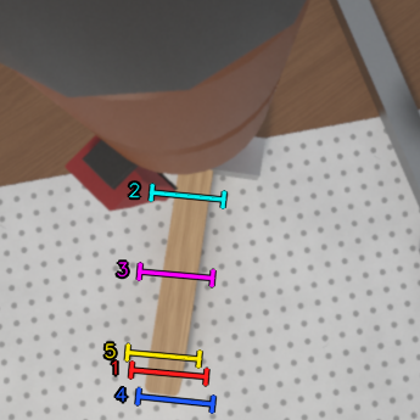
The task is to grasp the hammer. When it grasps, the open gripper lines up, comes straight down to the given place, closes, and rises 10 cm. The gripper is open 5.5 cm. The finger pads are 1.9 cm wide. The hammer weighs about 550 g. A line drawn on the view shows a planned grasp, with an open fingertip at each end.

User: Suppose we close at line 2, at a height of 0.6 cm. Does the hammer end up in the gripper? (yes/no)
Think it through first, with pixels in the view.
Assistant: Open fingertips: [151, 192] and [223, 199]
Way in: clear.
The fingers overlap it by 1.4 cm from their tips.
Width at the pads: 2.5 cm
Once gripped, the pads press on it head-on.
Weight: about 550 g
Center of mass: [202, 163], 2.5 cm horizontally from the middle of where it's gripped
The pads can hold that.
Answer: yes
